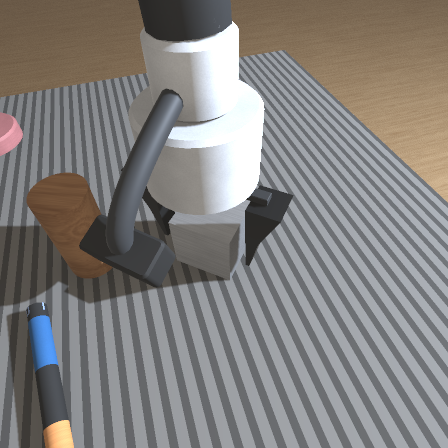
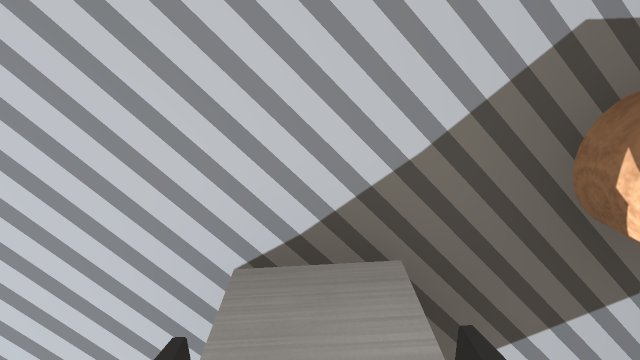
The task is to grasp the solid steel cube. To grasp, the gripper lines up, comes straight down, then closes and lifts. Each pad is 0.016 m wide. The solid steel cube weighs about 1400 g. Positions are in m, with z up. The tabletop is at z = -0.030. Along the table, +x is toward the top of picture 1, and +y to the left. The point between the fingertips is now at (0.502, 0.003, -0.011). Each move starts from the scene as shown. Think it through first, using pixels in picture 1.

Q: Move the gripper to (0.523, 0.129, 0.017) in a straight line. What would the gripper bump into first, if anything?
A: Path of the gripper's tip: (209, 244) to (72, 210)
Height above the table: 0.019 m to 0.047 m
After 0.013 m, a finger hits the solid steel cube at (230, 240).
Answer: The solid steel cube

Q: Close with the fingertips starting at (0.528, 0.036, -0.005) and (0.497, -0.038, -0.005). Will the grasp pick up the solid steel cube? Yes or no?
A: Open fingertips: (175, 219) and (253, 244)
Their height above the table: 0.025 m
Way in: clear.
The fingers overlap it by 0.032 m from their tips.
Width at the pads: 0.056 m
Once gripped, the pads press on it head-on.
Weight: about 1400 g
Center of mass: (214, 230), 0.001 m horizontally from the middle of where it's gripped
The pads can hold that.
Answer: Yes

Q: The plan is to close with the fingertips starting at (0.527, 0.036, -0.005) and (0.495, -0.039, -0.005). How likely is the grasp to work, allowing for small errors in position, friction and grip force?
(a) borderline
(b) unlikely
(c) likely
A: Open fingertips: (176, 221) and (254, 245)
Their height above the table: 0.025 m
Way in: clear.
The fingers overlap it by 0.032 m from their tips.
Width at the pads: 0.056 m
Once gripped, the pads press on it head-on.
Weight: about 1400 g
Center of mass: (214, 230), 0.001 m horizontally from the middle of where it's gripped
The pads can hold that.
Answer: c

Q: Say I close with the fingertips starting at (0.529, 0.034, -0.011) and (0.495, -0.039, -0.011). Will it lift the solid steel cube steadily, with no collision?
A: Open fingertips: (179, 222) and (254, 250)
Their height above the table: 0.019 m
Way in: clear.
The fingers overlap it by 0.038 m from their tips.
Width at the pads: 0.056 m
Once gripped, the pads press on it head-on.
Weight: about 1400 g
Center of mass: (214, 230), 0.001 m horizontally from the middle of where it's gripped
The pads can hold that.
Answer: Yes.

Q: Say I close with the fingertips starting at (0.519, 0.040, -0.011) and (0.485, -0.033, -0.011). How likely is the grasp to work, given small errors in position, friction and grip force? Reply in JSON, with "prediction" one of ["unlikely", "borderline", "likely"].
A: Open fingertips: (172, 230) and (248, 258)
Their height above the table: 0.019 m
Way in: clear.
The fingers overlap it by 0.038 m from their tips.
Width at the pads: 0.056 m
Once gripped, the pads press on it head-on.
Weight: about 1400 g
Center of mass: (214, 230), 0.011 m horizontally from the middle of where it's gripped
The pads can hold that.
Answer: {"prediction": "likely"}

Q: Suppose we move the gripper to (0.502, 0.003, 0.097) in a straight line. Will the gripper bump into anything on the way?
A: Path of the gripper's tip: (209, 244) to (200, 150)
Height above the table: 0.019 m to 0.127 m
Nothing is in the way.
Answer: No

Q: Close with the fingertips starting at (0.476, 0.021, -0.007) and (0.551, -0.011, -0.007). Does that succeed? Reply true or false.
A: Open fingertips: (187, 264) and (223, 203)
Their height above the table: 0.023 m
Way in: clear.
The fingers overlap it by 0.033 m from their tips.
Width at the pads: 0.056 m
Once gripped, the pads press on it head-on.
Weight: about 1400 g
Center of mass: (214, 230), 0.007 m horizontally from the middle of where it's gripped
The pads can hold that.
Answer: true

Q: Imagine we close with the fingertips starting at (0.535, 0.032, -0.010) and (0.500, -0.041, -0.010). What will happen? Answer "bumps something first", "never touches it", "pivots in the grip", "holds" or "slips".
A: Open fingertips: (181, 218) and (256, 245)
Their height above the table: 0.020 m
Way in: clear.
The fingers overlap it by 0.037 m from their tips.
Width at the pads: 0.056 m
Once gripped, the pads press on it head-on.
Weight: about 1400 g
Center of mass: (214, 230), 0.007 m horizontally from the middle of where it's gripped
The pads can hold that.
Answer: holds
